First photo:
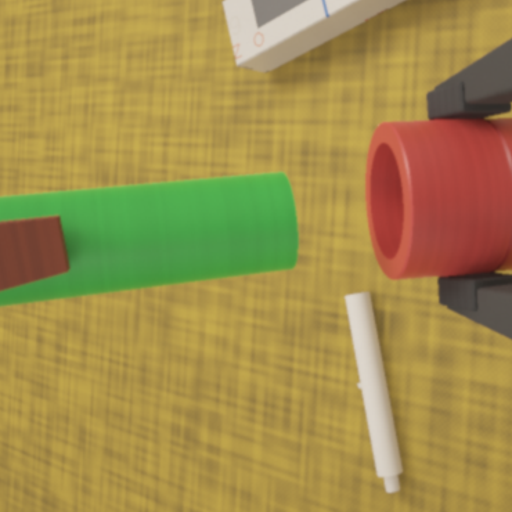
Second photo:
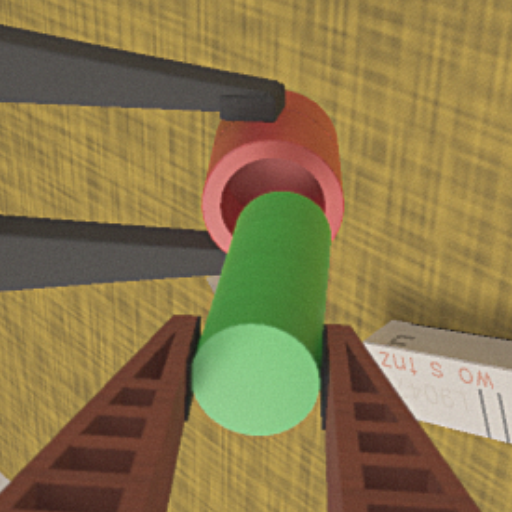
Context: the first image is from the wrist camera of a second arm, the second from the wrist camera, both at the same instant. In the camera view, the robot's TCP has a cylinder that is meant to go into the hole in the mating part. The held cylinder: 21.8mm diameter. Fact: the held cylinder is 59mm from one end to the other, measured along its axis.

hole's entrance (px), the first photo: (385, 201)
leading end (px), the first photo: (286, 220)
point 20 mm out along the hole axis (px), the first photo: (297, 206)
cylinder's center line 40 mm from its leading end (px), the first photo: (96, 241)
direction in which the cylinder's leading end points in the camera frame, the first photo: [0.95, -0.09, 0.30]
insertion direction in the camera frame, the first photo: [0.97, -0.05, 0.23]
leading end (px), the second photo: (283, 236)
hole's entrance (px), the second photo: (272, 206)
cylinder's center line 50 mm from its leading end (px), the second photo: (260, 352)
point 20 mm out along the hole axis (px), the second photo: (270, 243)
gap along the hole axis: 0.0223 m
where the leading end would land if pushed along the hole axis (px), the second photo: (284, 195)
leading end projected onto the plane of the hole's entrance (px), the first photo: (382, 214)

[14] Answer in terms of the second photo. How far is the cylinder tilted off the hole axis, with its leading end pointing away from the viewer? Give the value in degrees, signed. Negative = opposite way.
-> 2

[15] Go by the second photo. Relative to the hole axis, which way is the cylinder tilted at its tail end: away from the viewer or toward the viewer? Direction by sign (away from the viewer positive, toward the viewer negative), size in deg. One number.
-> -2

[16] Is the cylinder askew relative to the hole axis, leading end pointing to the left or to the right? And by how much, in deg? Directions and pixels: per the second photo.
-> right, 4°

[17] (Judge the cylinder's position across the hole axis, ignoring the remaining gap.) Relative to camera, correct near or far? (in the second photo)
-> Far

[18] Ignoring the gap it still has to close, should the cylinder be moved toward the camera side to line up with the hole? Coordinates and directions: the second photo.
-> No

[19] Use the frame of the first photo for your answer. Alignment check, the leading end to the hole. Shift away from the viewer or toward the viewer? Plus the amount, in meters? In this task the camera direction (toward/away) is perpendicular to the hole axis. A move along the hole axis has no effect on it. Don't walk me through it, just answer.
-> toward, 0.0030 m

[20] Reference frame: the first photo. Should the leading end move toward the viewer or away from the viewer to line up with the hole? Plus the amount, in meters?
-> toward, 0.0030 m
